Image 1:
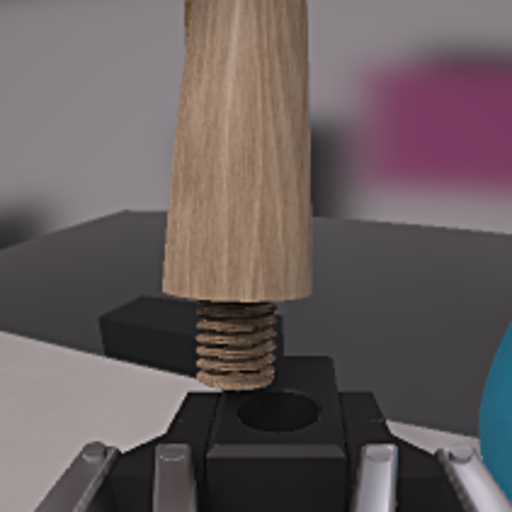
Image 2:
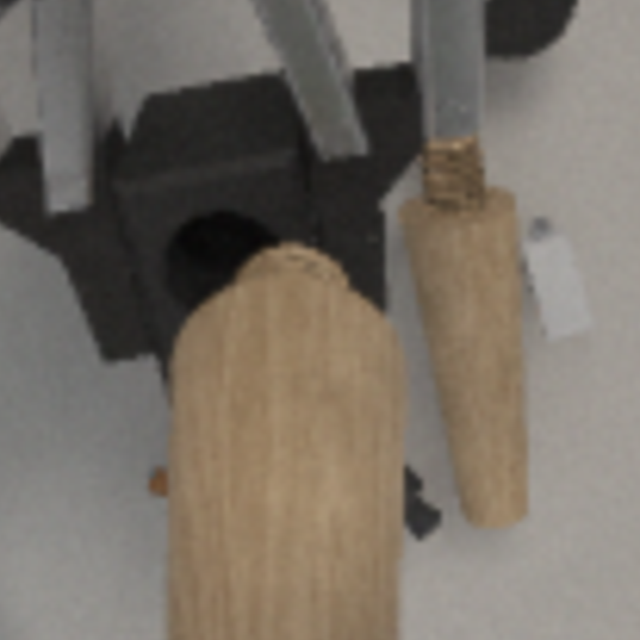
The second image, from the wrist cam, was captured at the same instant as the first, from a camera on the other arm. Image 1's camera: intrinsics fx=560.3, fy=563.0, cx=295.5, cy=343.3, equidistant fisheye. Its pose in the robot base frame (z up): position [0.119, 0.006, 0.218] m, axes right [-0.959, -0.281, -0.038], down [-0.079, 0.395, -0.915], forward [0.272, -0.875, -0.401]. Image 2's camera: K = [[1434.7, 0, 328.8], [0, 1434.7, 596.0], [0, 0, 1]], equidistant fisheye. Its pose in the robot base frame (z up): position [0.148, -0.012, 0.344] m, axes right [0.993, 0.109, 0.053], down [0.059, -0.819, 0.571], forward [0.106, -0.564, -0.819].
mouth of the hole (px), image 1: (278, 408)
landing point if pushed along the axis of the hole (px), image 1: (236, 400)
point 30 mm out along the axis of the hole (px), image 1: (276, 260)
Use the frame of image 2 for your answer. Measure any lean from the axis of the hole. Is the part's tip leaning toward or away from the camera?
It's leaning toward the camera.
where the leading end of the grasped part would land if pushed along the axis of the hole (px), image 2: (291, 278)
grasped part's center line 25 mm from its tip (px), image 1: (238, 253)
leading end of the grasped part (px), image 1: (235, 379)
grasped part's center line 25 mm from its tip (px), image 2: (287, 409)
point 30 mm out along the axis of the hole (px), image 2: (212, 367)
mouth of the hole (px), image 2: (224, 269)
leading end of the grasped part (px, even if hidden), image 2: (291, 293)
